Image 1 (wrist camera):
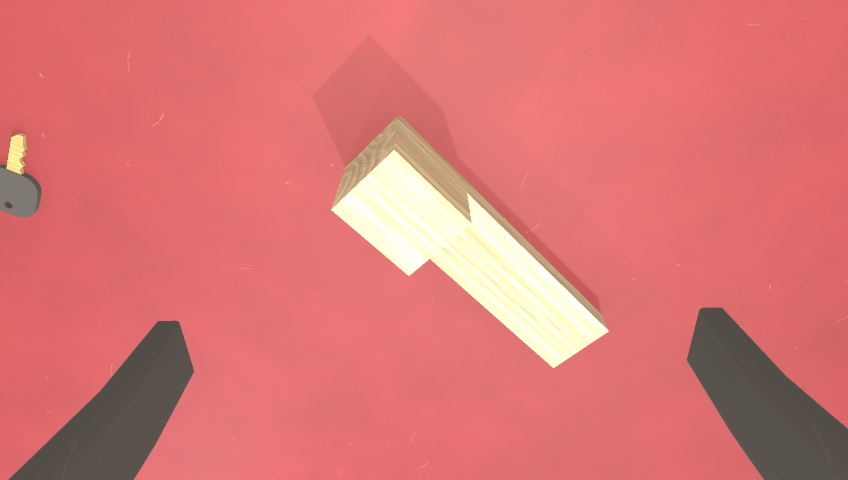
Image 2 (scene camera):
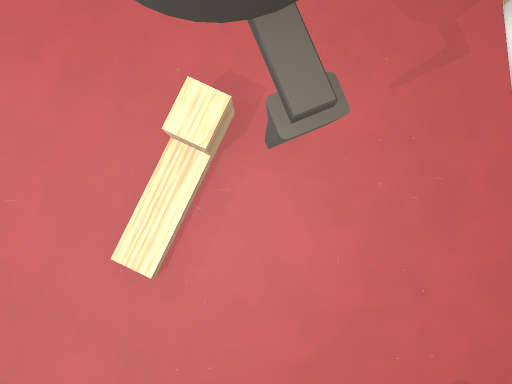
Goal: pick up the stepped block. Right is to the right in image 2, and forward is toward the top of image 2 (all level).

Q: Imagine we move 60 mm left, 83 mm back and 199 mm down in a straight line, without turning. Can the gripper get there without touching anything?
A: No.
